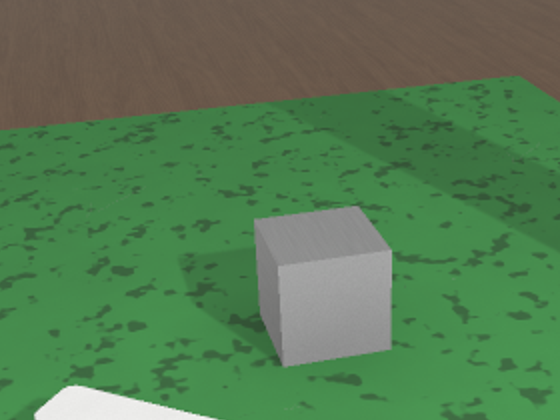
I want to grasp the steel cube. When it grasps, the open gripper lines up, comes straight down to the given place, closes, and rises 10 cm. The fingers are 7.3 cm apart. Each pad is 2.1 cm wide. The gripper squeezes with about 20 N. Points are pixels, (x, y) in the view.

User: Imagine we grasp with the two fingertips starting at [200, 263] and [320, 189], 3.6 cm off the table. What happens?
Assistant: It slips out as the fingers close.
